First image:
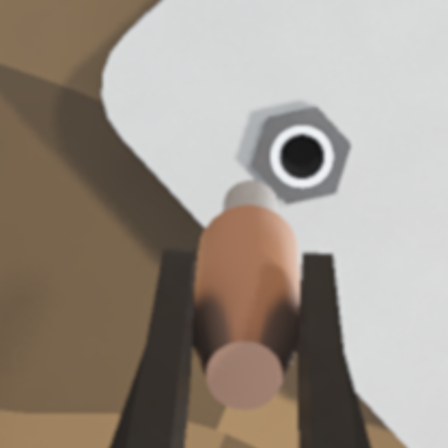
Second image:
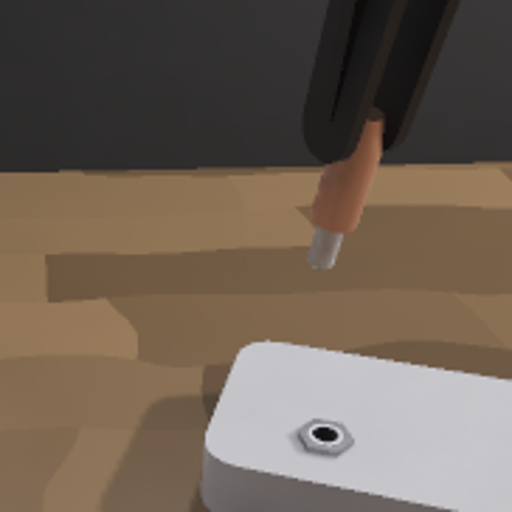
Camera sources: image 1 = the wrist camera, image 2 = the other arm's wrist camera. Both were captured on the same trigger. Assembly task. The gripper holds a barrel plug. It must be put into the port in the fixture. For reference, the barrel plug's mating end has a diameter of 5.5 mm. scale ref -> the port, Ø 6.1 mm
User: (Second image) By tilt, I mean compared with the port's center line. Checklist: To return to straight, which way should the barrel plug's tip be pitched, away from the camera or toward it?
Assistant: The tip should be pitched 9° toward the camera.
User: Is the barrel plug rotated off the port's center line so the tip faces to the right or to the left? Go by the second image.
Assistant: left
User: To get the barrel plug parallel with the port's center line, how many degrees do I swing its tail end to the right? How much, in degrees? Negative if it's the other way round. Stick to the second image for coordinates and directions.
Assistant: -8
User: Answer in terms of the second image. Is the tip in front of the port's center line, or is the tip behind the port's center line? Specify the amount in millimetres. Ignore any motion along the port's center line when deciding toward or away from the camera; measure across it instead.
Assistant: 1.9 mm in front
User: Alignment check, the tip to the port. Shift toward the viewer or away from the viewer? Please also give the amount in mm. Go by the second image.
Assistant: 1.9 mm away
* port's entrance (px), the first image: (302,156)
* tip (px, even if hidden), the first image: (250,202)
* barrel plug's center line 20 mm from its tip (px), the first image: (247,296)
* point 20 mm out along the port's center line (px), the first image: (305,188)
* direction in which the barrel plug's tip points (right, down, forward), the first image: [-0.01, -0.21, 0.98]
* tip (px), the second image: (319,264)
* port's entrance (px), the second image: (325,434)
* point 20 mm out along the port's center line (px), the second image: (337,361)
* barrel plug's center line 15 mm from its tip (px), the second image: (339,201)
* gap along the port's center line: 43.4 mm
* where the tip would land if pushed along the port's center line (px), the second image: (295,434)
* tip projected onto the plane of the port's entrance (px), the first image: (253,130)
